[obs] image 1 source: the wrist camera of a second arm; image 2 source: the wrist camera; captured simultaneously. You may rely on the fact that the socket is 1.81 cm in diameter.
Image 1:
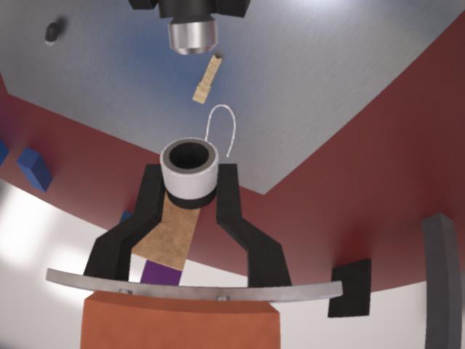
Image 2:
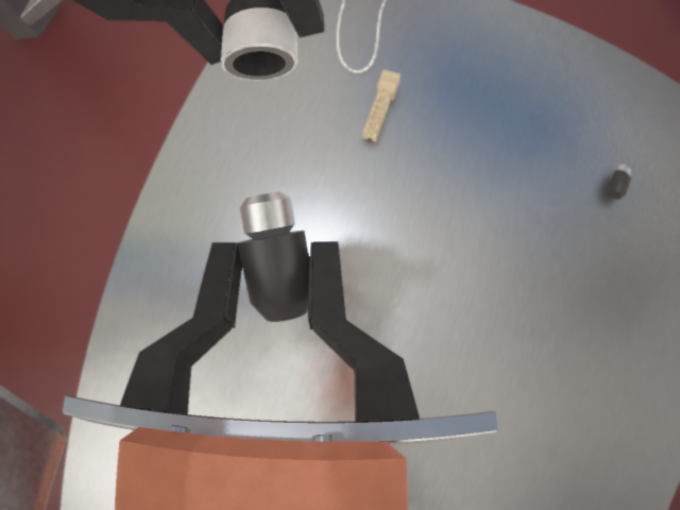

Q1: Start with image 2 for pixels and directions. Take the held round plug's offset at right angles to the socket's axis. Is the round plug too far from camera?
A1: Yes
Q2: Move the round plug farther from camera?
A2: No
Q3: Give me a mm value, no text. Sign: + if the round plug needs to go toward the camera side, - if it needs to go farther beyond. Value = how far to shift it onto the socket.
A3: 9
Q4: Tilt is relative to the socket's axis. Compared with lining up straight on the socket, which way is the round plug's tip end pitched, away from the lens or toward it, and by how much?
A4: Toward the lens, 6°
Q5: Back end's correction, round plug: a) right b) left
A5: b
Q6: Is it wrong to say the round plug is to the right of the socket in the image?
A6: No
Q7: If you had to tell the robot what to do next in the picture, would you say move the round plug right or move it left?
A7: I'd say move it left.
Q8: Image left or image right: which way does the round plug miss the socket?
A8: Image right
